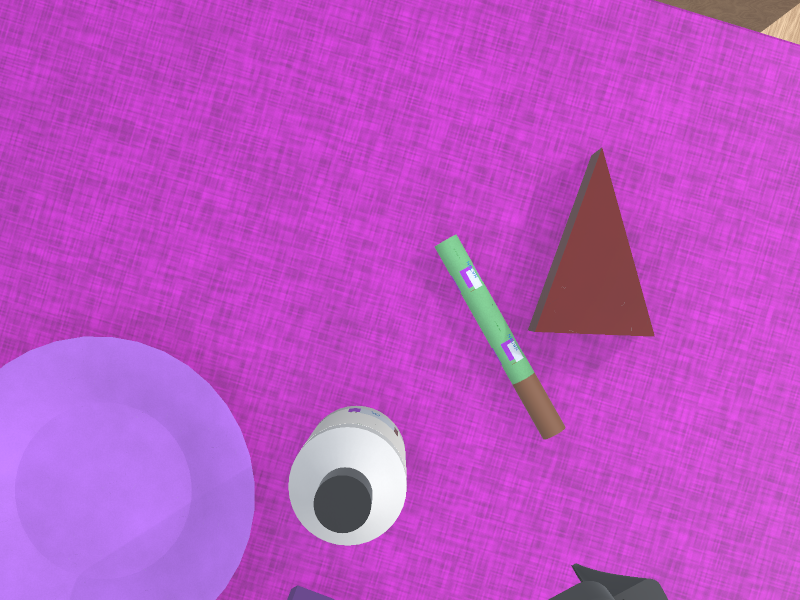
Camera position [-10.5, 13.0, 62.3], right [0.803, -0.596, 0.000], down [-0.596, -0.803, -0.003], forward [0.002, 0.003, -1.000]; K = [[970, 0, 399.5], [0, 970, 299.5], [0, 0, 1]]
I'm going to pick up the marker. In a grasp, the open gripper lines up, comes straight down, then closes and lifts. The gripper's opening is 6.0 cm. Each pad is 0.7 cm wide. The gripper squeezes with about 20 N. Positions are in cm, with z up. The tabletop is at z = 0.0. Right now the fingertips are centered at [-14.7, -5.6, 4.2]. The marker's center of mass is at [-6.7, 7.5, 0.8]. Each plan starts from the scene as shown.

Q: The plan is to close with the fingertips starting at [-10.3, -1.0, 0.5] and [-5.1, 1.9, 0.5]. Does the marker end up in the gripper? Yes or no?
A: No

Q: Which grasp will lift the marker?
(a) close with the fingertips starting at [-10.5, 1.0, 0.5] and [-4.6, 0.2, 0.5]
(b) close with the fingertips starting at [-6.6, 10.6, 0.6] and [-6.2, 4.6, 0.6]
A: (a)

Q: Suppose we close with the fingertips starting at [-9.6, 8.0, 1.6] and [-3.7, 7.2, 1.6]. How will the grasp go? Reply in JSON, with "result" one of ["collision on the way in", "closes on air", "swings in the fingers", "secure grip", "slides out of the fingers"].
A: {"result": "collision on the way in"}
